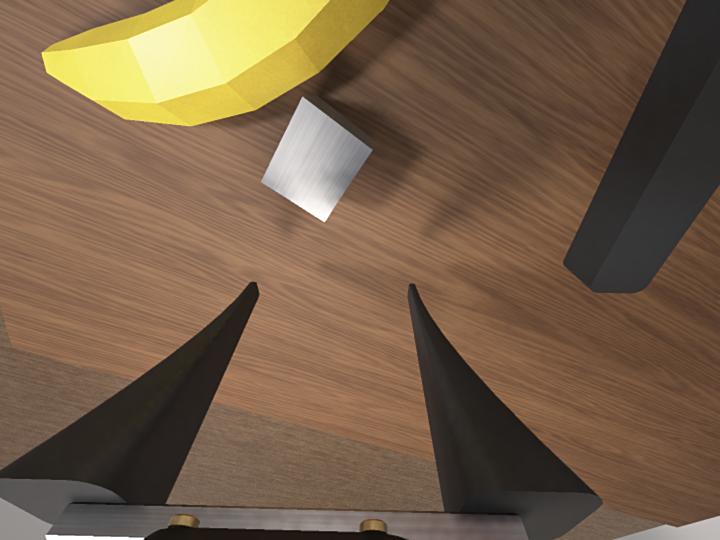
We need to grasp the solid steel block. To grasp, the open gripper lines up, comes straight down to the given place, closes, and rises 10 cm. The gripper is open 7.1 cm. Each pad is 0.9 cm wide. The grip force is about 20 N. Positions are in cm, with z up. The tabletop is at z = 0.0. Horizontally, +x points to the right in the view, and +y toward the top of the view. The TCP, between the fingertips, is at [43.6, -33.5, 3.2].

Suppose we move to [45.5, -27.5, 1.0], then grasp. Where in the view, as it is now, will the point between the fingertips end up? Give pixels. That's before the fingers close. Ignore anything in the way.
[376, 145]

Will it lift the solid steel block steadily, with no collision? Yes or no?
No

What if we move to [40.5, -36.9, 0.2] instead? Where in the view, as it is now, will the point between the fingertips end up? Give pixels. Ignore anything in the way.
[291, 303]

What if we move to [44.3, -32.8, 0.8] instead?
[348, 253]

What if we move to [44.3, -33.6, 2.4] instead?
[347, 281]

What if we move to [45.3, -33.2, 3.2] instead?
[369, 285]

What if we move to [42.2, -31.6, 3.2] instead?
[298, 255]

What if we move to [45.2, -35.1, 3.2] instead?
[366, 315]
